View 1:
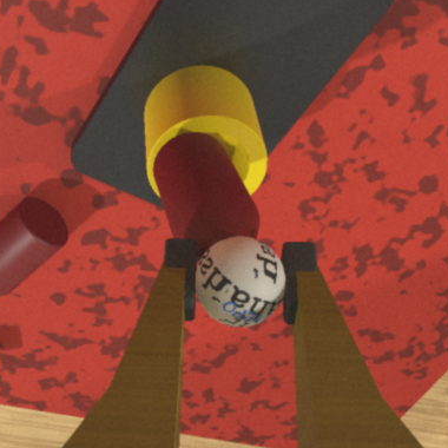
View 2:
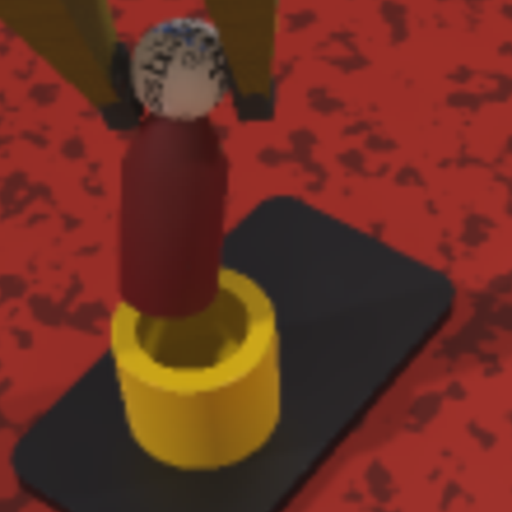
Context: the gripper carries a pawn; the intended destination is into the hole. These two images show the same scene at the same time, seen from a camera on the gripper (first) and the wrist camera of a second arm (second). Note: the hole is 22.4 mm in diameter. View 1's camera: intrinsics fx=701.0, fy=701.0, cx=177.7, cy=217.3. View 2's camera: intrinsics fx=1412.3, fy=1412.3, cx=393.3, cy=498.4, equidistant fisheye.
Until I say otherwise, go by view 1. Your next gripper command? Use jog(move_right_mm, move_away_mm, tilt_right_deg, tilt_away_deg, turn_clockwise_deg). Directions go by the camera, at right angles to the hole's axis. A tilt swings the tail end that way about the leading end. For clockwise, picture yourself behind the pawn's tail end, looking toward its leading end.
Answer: jog(4.3, 5.4, -8, 8, 0)
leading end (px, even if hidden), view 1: (190, 166)
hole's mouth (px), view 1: (207, 167)
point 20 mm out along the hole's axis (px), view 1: (215, 216)
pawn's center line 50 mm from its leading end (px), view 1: (240, 282)
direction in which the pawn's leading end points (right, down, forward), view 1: [-0.18, -0.51, 0.84]
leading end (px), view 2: (168, 287)
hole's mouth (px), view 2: (192, 325)
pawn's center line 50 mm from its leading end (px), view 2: (182, 68)
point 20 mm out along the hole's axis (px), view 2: (183, 256)
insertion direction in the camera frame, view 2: [-0.03, 0.54, 0.84]
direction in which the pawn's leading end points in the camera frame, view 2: [-0.15, 0.65, 0.74]
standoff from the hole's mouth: 0.5 cm
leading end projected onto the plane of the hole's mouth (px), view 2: (170, 305)
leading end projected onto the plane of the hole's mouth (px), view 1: (188, 153)

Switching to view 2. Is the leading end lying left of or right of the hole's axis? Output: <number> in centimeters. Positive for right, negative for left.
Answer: -0.4

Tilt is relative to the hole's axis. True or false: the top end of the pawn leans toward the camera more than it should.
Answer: False
